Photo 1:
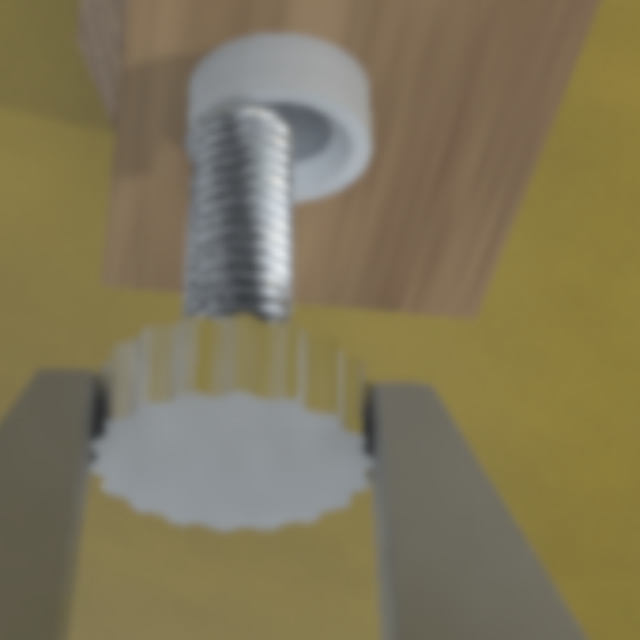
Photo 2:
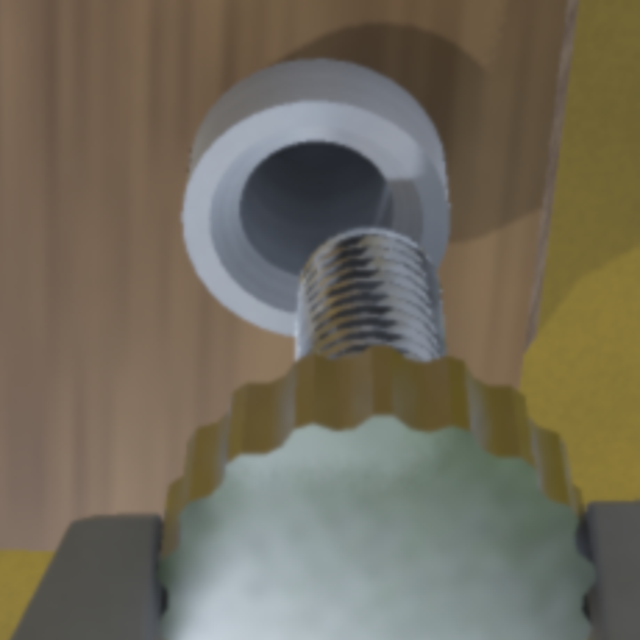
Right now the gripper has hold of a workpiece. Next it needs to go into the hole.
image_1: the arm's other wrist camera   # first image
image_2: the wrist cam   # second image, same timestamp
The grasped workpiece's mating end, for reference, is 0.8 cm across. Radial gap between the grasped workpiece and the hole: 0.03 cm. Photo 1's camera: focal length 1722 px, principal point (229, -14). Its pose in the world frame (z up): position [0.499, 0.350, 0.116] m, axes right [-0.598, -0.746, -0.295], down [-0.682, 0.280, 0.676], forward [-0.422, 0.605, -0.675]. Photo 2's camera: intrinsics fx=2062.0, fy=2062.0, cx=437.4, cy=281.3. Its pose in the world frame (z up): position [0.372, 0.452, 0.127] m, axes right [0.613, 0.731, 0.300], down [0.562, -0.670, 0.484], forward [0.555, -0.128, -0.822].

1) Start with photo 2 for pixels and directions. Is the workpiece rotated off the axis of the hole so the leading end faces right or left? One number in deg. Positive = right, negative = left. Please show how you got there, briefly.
Leading end at (369, 286)
20 mm back along its center line: (374, 494)
If it were straight, that would be at (374, 494)
The difference has a component of 0.0 px right
At about 21.28 px/mm, that's 0.0 / 21.28 = 0.0 mm
Its rear end leans asin(0.0 / 20) = 0° that way
=> 0

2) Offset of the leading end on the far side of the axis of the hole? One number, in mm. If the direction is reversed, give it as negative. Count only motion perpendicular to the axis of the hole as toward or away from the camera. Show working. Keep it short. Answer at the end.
Photo 2: leading end at (369, 286), hole at (316, 223)
Photo 1: leading end at (243, 135), hole at (278, 148)
Let g be the gap along the axis, d the offset away from photo 2's camera, and s the offset to the right in photo 2
s ≈ 2.9 mm
In photo 2 it looks 3.4 mm out along the axis: 0.46 g + 0.89 d - 0.02 s = 3.4
In photo 1 it looks -0.9 mm out along the axis: 0.79 g - 0.61 d - 0.03 s = -0.9
Solving: g = 1.4 mm, d = 3.2 mm
=> 3.2

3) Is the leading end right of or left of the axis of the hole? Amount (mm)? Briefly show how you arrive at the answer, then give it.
Leading end at (369, 286), hole at (316, 223)
Gap along the axis ≈ 1.5 mm
Pushed straight in, it lands at (369, 273)
Its miss has a component of 52.6 px right
Scale that way ≈ 17.98 px/mm
Offset = 52.6 / 17.98 = 2.9 mm
=> right, 2.9 mm
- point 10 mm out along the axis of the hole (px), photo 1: (276, 251)
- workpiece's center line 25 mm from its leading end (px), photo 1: (233, 423)
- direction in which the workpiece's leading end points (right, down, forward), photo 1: [0.03, -0.73, 0.69]
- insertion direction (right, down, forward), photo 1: [0.03, -0.73, 0.69]
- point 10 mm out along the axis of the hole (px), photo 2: (314, 314)
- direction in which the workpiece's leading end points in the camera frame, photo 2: [-0.04, -0.49, 0.87]
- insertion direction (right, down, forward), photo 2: [-0.04, -0.49, 0.87]
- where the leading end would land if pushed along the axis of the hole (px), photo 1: (244, 121)

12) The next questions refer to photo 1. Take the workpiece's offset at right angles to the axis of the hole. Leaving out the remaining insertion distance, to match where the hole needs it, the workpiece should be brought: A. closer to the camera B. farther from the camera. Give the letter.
B

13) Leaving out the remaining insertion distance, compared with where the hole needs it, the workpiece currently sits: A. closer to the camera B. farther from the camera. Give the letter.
A
